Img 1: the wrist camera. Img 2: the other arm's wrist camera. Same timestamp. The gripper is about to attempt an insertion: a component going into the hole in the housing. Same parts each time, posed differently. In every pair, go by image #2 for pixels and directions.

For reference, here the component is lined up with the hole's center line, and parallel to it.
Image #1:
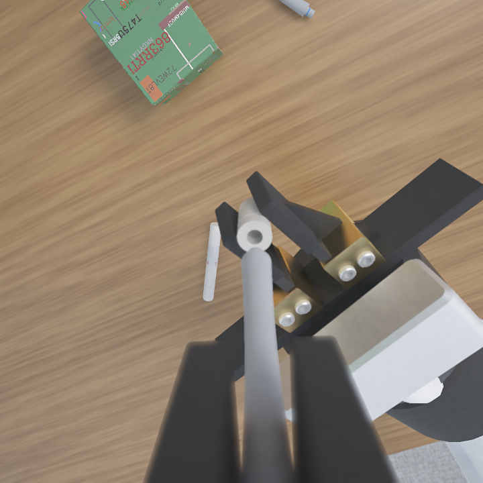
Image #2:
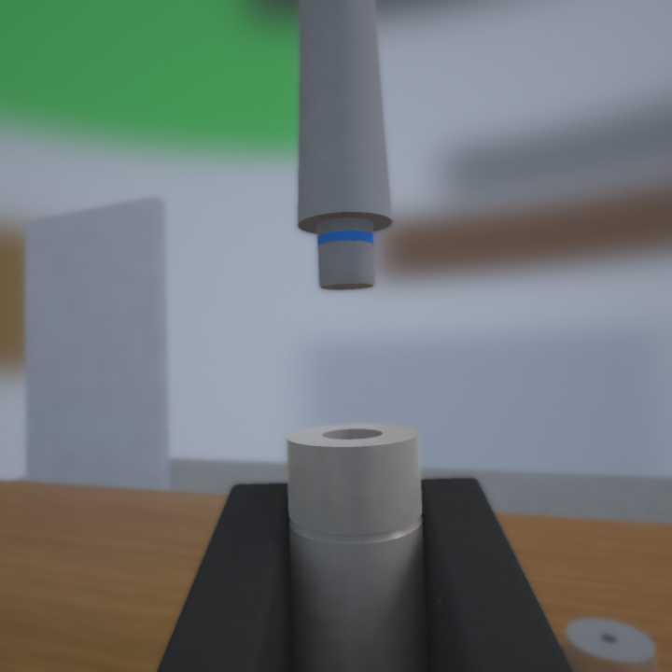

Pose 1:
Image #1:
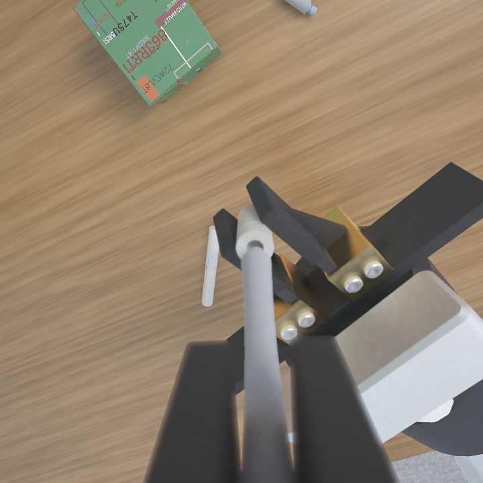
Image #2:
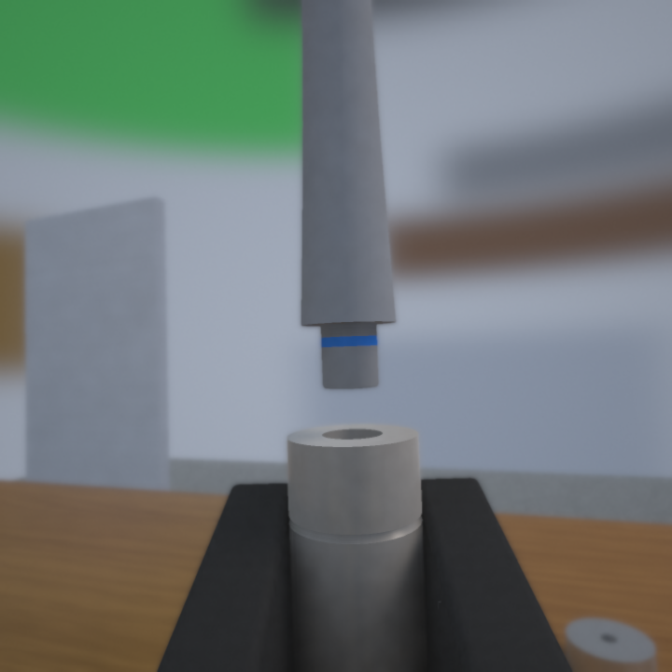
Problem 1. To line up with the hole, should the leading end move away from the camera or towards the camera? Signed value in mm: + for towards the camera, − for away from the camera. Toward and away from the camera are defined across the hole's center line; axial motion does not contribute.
-0.1

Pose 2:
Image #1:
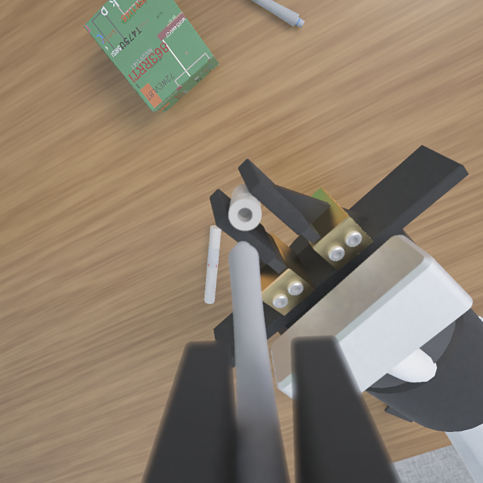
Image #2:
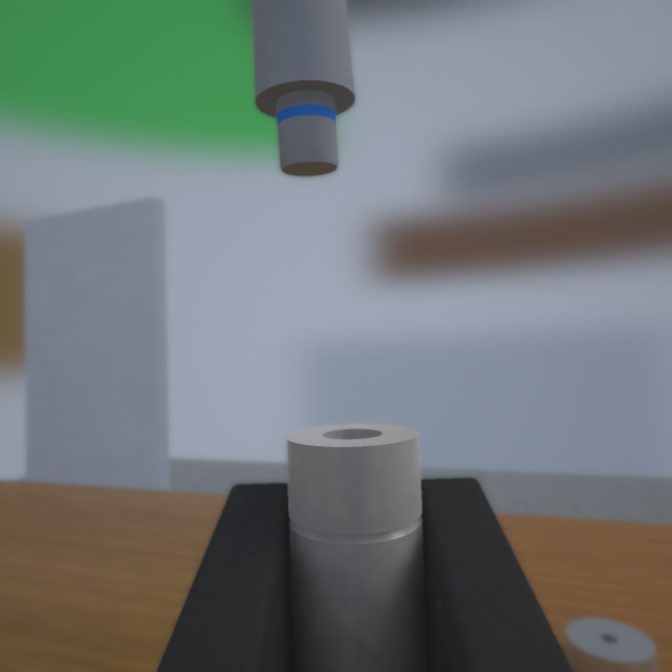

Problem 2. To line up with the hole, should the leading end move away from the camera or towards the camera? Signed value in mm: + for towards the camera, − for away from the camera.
-1.7

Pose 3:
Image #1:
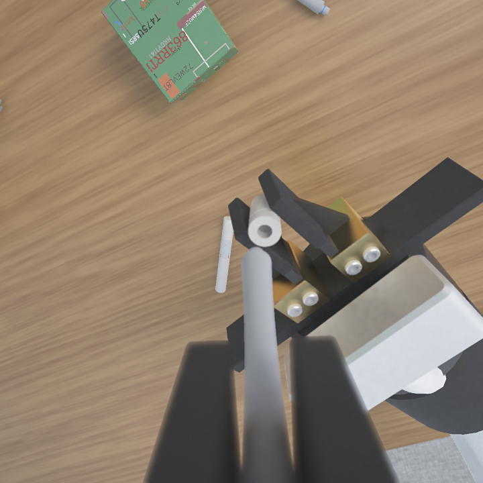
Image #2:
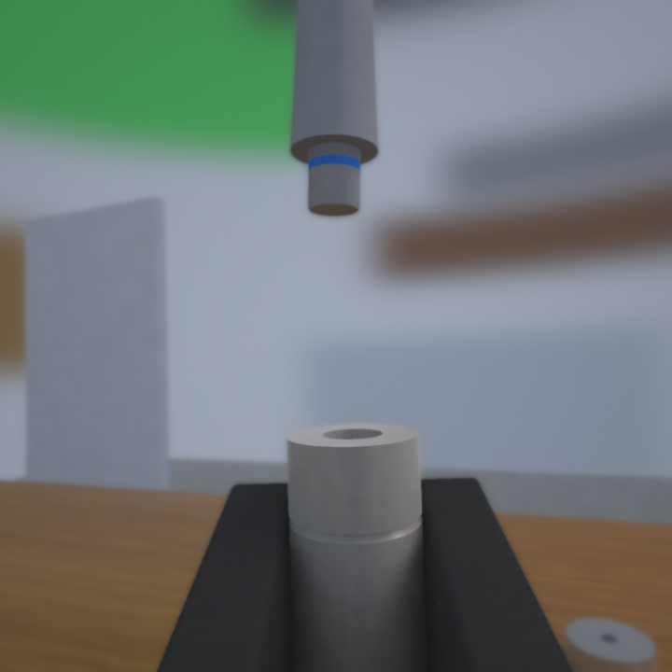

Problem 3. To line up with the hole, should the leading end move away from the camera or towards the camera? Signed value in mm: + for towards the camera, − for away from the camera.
2.8
